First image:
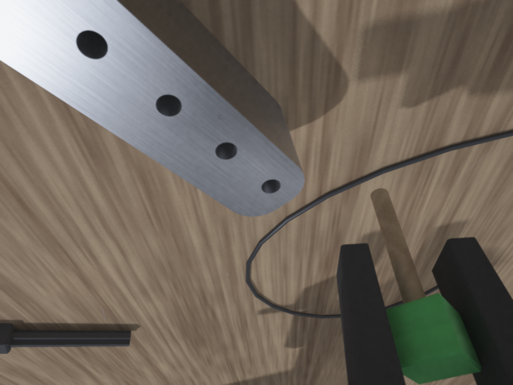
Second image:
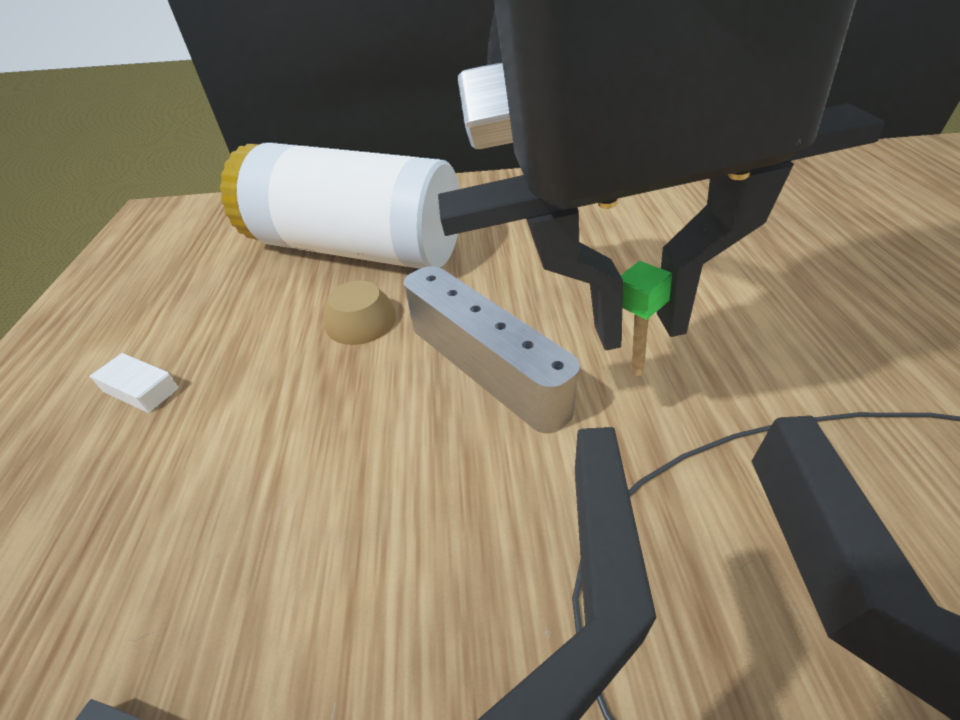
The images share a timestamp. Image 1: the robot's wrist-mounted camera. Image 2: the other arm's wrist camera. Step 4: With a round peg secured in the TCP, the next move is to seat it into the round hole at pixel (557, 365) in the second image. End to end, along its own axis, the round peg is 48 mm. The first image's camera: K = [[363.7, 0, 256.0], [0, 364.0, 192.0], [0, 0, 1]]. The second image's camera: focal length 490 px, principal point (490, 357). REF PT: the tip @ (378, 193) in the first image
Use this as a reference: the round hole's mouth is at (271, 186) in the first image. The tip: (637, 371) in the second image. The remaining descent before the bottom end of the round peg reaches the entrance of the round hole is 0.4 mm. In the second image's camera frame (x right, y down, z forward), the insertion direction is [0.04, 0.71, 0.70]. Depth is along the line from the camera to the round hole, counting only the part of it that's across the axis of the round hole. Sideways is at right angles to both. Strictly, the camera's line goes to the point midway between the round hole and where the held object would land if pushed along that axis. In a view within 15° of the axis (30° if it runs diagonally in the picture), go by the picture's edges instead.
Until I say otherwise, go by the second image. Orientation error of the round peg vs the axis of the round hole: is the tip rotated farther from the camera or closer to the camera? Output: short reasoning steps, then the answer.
If it were straight, the round peg would be seen about 45° from end-on
It's seen about 43° from end-on
Its tail end leans 45 - 43 = 2° closer to the camera, so its tip points farther from the camera
=> farther
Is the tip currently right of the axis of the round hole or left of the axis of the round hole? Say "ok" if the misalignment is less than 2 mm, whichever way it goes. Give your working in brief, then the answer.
Tip at (637, 371), round hole at (557, 365)
Gap along the axis ≈ 0.4 mm
Pushed straight in, it lands at (637, 372)
Its miss has a component of 80.0 px right
Scale that way ≈ 2.51 px/mm
Offset = 80.0 / 2.51 = 31.9 mm
=> right
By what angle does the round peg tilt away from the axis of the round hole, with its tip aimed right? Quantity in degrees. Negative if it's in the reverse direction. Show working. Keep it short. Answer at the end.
Tip at (637, 371)
30 mm back along its center line: (641, 315)
If it were straight, that would be at (652, 314)
The difference has a component of 10.5 px left
At about 2.89 px/mm, that's 10.5 / 2.89 = 3.6 mm
Its tail end leans asin(3.6 / 30) = 7° that way, so its tip points right
=> 7
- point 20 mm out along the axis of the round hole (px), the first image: (285, 248)
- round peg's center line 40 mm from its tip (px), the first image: (424, 331)
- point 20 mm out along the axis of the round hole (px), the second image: (560, 328)
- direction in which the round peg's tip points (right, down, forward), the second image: [0.17, 0.70, 0.70]
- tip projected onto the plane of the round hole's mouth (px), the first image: (378, 192)
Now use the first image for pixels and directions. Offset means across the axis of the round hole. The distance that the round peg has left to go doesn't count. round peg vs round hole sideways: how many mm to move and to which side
26.6 mm, left
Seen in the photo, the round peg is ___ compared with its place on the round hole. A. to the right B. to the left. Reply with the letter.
A
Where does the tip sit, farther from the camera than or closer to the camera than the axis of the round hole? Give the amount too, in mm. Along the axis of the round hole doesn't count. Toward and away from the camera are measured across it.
farther, 17.9 mm
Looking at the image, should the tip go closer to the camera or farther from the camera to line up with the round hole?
closer
